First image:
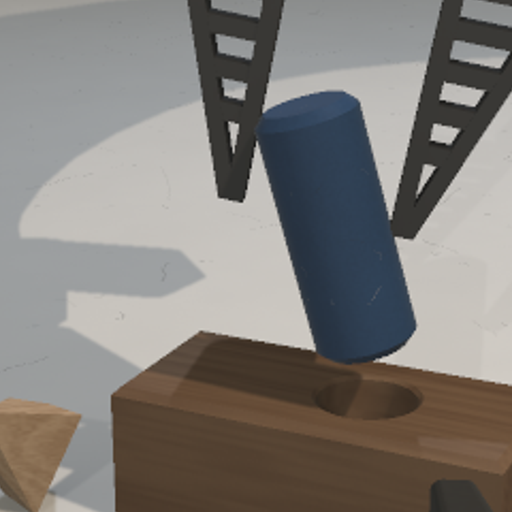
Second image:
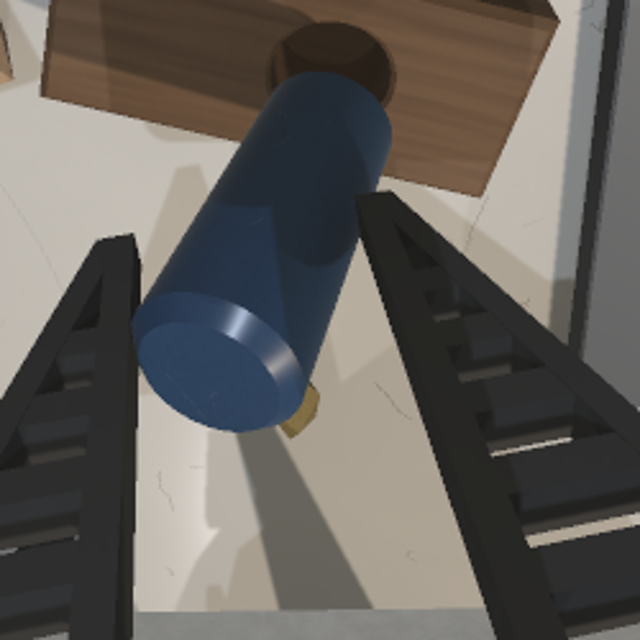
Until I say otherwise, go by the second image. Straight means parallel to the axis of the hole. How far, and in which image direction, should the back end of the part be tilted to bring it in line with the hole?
15° to the right

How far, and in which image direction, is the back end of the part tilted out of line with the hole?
15° to the left

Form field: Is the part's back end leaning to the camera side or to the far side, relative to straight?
The back end leans 2° to the far side.

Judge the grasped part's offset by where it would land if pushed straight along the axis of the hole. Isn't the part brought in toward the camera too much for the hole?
No

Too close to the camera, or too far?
Too far.

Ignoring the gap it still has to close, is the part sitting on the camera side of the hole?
No
